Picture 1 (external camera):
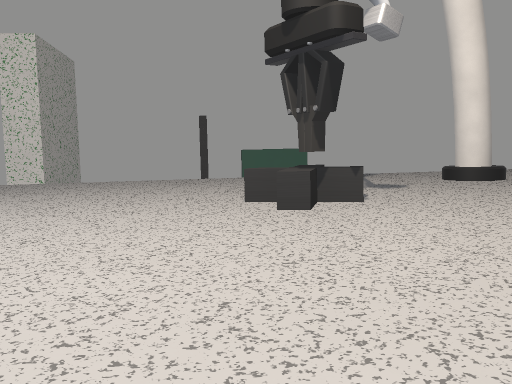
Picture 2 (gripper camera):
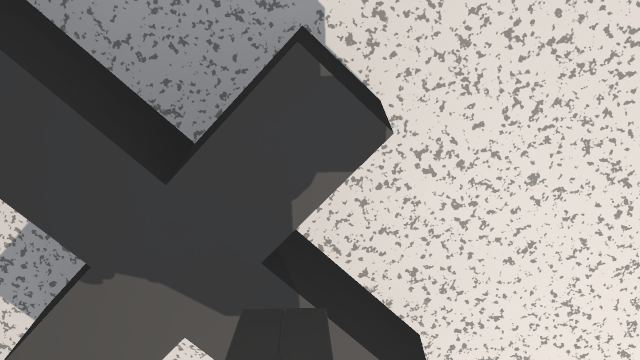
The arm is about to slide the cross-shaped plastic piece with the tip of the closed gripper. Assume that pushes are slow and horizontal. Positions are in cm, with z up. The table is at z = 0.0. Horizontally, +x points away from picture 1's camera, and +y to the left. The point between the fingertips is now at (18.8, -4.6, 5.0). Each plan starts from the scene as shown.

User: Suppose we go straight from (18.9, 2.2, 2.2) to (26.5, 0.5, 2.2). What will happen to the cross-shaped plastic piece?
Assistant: It slides, and turns clockwise by about 40° (seen from above).

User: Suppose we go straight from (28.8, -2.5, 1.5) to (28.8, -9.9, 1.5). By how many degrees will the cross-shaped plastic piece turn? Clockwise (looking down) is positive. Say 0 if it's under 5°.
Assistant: 35

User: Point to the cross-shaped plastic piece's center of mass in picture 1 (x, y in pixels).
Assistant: (304, 184)

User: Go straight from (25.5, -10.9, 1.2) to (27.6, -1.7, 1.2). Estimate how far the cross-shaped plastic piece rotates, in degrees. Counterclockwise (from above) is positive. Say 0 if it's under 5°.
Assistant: 39

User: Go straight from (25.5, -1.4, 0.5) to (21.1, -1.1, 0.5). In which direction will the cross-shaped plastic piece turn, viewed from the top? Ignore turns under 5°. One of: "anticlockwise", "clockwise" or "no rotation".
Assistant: anticlockwise

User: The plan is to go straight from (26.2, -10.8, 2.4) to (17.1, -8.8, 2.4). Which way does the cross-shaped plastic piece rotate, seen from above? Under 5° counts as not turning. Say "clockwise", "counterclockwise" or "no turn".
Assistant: clockwise

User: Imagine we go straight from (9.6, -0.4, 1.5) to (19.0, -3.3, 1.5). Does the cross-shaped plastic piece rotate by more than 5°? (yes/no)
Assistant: no

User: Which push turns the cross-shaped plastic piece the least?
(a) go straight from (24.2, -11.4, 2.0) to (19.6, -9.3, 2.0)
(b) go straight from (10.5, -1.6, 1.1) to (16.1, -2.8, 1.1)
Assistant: (b)

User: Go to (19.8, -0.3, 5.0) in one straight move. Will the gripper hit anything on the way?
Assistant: No.

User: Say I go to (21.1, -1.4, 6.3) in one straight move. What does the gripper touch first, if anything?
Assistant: Nothing

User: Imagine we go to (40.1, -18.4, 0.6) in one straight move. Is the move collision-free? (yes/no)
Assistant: yes

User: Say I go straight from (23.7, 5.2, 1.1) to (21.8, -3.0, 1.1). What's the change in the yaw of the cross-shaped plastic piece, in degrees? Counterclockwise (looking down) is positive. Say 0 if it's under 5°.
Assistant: 0
